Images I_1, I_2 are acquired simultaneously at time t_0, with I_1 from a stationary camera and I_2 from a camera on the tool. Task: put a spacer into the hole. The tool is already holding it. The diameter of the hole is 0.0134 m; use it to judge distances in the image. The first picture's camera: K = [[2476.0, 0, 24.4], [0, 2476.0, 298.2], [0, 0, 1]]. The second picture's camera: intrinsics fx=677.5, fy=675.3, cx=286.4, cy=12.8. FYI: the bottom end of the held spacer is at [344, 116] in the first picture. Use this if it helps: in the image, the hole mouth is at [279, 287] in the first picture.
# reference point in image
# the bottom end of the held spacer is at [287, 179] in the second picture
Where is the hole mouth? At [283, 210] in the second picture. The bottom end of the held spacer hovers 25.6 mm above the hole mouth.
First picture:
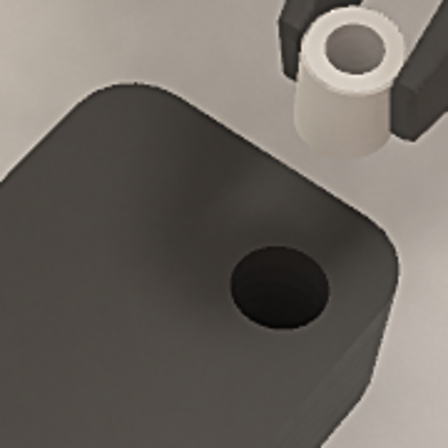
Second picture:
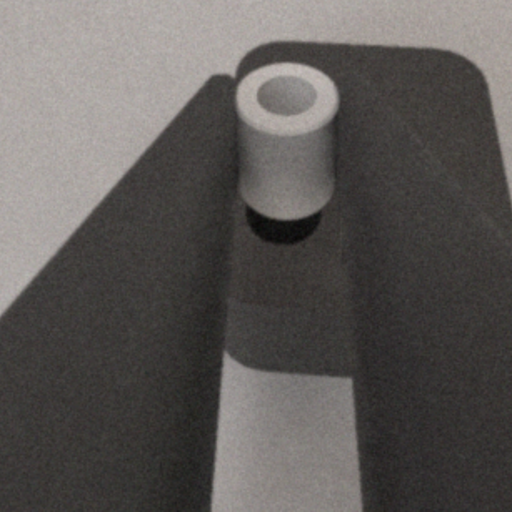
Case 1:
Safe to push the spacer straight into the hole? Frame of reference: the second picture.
No. Tilt the spacer's upper end 6° towards the camera, pivoting on its bottom. Move the spacer 0.5 mm left and 11.5 mm away from the camera. Then push it straight in.
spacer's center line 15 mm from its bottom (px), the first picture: [354, 51]
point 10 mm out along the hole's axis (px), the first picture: [288, 246]
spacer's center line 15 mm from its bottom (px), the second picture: [286, 98]
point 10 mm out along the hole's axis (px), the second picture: [283, 176]
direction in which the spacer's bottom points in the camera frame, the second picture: [0.00, 0.81, 0.58]
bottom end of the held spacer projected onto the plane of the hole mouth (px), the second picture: [287, 272]
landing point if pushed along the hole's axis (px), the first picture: [319, 227]
